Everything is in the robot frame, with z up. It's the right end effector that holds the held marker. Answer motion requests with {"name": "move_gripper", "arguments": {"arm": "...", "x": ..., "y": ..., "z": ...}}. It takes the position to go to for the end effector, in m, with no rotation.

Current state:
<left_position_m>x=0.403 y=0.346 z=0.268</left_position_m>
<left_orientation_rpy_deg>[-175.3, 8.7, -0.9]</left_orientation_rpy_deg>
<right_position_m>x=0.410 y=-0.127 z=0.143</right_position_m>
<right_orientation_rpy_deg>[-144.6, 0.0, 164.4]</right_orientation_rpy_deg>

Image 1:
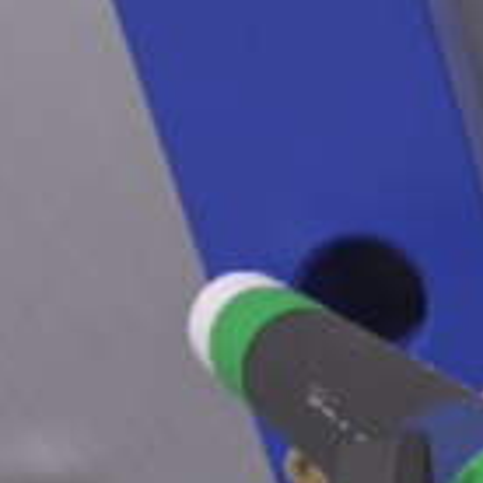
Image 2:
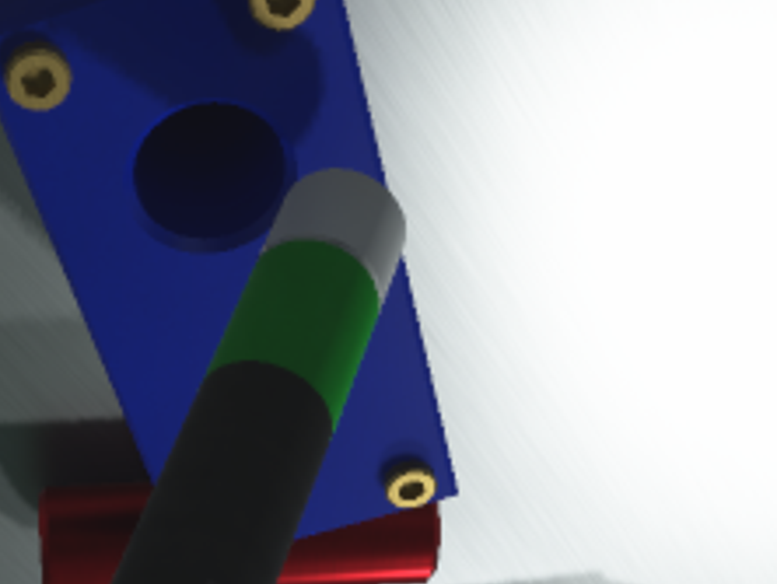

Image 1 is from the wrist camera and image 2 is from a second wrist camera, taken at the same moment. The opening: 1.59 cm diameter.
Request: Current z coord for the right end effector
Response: 0.143 m
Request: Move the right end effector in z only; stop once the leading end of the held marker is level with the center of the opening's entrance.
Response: {"name": "move_gripper", "arguments": {"arm": "right", "x": 0.410, "y": -0.127, "z": 0.134}}
